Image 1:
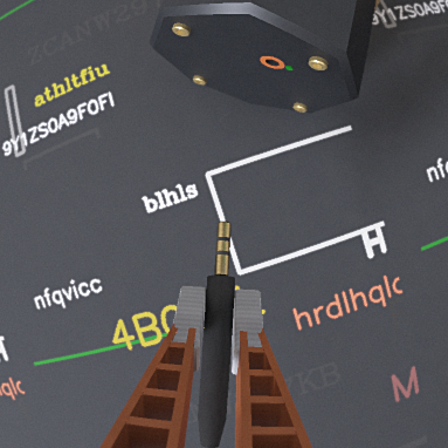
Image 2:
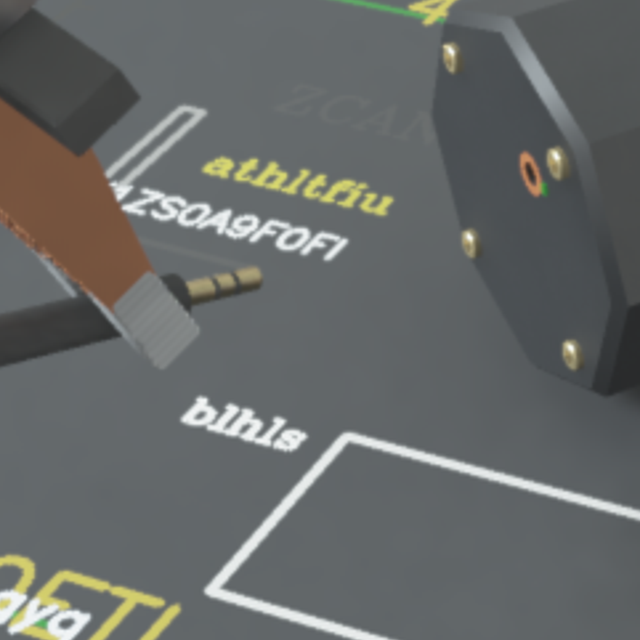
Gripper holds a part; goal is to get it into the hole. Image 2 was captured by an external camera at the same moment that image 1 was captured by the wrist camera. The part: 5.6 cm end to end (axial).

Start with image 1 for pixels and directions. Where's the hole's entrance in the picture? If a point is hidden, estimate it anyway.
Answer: [272, 62]
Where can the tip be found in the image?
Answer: [224, 222]
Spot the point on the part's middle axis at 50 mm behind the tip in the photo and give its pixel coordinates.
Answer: [211, 422]
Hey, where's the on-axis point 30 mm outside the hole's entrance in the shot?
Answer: [240, 168]
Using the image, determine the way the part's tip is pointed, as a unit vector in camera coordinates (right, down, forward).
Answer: [0.07, -0.96, 0.28]
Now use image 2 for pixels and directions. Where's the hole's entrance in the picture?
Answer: [531, 174]
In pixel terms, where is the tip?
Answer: [257, 277]
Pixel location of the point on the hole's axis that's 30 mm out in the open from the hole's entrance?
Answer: [346, 235]
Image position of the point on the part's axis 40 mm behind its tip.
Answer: [15, 336]
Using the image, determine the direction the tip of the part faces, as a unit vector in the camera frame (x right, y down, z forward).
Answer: [0.66, -0.19, 0.72]
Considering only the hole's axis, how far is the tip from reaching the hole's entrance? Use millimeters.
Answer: 44.1 mm
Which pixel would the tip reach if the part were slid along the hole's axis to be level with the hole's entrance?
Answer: [532, 185]
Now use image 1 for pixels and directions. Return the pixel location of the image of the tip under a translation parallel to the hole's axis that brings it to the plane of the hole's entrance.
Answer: [271, 65]
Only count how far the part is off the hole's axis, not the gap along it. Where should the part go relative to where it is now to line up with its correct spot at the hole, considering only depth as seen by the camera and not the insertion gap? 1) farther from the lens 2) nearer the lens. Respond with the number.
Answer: 2
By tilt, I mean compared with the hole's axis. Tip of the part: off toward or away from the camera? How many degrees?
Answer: Away, 17.2°
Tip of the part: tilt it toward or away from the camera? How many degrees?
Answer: Toward, 17.2°
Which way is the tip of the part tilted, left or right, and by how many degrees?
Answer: Left, 13.7 degrees
